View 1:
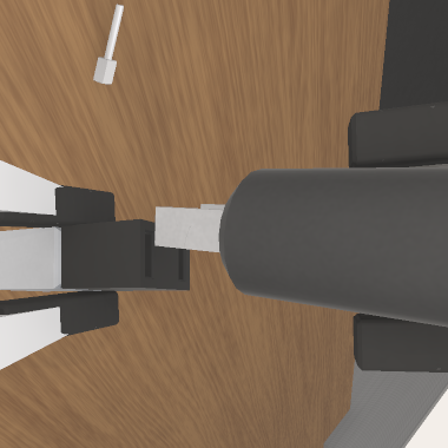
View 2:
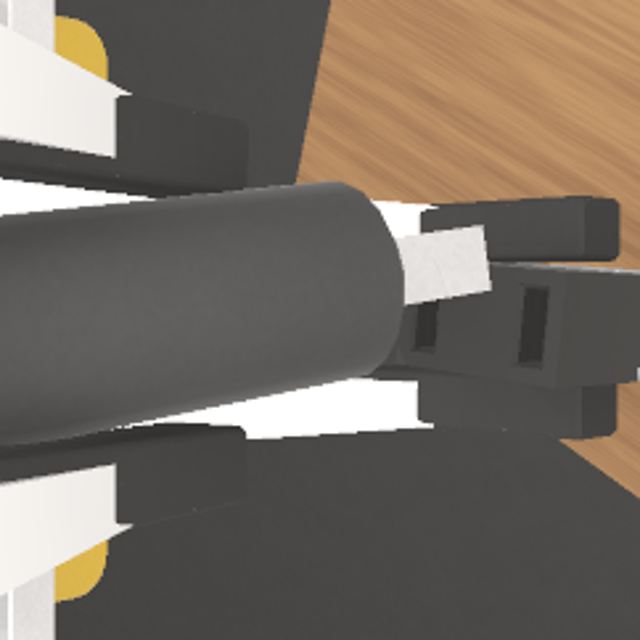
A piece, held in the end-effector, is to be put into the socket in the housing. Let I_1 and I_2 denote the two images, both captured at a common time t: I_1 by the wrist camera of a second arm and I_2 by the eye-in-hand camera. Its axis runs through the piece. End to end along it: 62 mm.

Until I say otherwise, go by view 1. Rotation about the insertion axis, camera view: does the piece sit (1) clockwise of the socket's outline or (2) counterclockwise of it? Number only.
2
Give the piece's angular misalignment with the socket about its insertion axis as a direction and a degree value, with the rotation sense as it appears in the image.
anticlockwise 10 deg
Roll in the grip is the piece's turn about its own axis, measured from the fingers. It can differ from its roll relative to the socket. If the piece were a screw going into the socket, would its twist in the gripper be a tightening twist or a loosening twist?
It would be a loosening twist of 4 degrees.
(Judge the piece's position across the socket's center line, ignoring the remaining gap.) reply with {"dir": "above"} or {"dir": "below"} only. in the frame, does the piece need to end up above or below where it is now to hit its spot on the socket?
{"dir": "below"}
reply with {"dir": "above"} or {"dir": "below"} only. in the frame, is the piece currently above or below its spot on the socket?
{"dir": "above"}
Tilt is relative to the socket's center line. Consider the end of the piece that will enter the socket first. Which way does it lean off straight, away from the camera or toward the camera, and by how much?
Away from the camera, 11°
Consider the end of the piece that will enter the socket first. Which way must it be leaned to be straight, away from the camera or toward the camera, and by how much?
Toward the camera, 11°
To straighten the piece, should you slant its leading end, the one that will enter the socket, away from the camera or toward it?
toward
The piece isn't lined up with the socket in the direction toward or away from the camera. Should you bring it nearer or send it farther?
Farther
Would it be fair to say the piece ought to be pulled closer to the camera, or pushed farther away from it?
pushed
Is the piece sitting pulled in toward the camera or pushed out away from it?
Pulled in toward the camera, 2 mm.
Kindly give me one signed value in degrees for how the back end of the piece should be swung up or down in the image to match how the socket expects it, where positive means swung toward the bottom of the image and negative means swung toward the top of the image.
-7°
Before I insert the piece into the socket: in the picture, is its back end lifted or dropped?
Dropped
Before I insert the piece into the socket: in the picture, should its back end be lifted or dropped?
Lifted
